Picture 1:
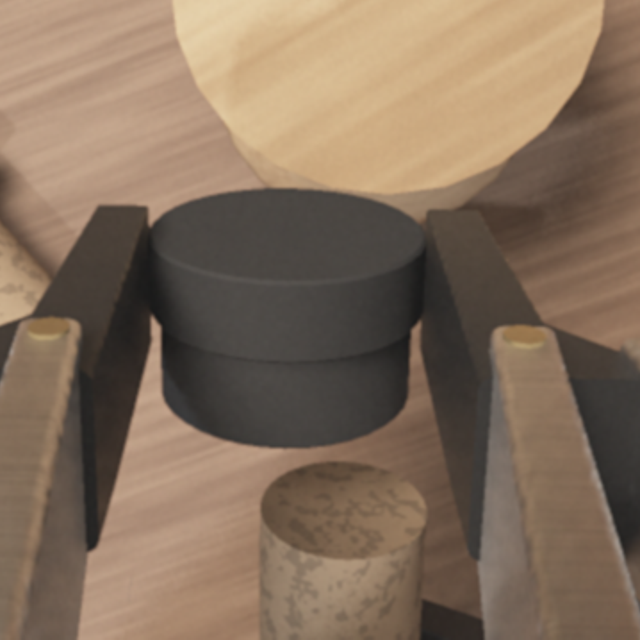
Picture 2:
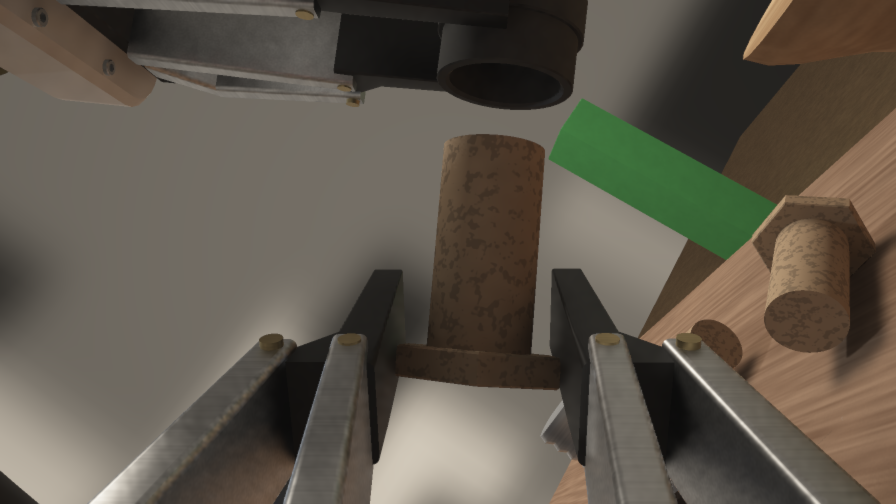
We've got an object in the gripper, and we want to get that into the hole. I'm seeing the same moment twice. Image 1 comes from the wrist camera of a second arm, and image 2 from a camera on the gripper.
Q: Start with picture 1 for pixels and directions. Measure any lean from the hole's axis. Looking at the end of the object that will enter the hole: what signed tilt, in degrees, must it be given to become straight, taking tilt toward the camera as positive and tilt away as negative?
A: -2°
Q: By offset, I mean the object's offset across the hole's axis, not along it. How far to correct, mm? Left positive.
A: 9.5 mm
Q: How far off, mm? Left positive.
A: -9.5 mm
